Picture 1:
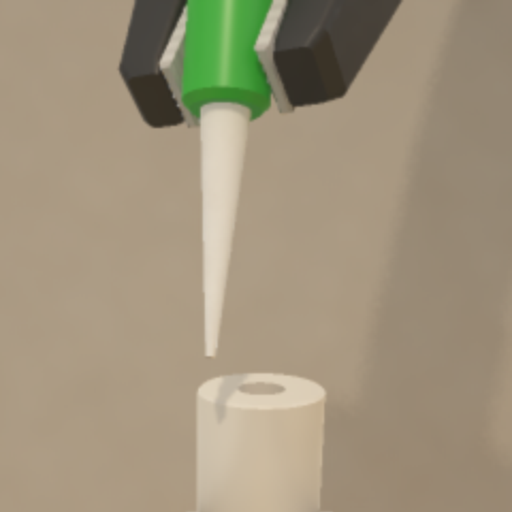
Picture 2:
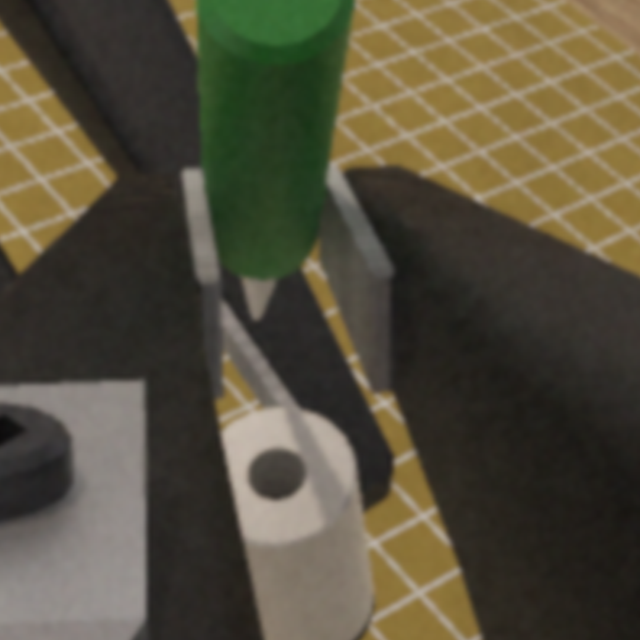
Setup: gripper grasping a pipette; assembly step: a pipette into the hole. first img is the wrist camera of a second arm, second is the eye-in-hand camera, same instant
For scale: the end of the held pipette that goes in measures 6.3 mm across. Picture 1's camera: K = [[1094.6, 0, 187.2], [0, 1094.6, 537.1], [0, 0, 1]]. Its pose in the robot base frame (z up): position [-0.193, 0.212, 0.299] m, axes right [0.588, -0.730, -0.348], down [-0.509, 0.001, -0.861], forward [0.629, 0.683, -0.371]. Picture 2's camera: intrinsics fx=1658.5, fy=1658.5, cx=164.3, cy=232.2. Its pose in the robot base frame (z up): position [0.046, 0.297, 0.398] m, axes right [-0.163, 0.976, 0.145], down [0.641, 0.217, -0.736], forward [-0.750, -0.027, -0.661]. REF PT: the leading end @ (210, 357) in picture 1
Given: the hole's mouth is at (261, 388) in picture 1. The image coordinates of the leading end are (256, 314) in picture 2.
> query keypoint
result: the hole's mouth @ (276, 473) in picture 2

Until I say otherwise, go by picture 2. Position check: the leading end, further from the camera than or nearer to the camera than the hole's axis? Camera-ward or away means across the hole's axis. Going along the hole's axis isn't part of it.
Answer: Further
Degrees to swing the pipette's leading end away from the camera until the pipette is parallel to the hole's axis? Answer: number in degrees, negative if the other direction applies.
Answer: -20
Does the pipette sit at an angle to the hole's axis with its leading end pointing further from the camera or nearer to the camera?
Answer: Further
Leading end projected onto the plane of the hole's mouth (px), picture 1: (210, 418)
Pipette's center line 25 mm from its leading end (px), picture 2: (260, 246)
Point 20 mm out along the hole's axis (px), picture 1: (265, 242)
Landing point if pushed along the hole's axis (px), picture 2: (264, 352)
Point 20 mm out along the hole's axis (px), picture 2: (255, 379)
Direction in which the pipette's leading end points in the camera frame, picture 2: [0.04, 0.32, 0.95]
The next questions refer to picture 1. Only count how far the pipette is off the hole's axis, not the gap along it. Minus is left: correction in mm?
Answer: 6.8 mm
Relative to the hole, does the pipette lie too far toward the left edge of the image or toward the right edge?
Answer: It lies too far toward the left edge.
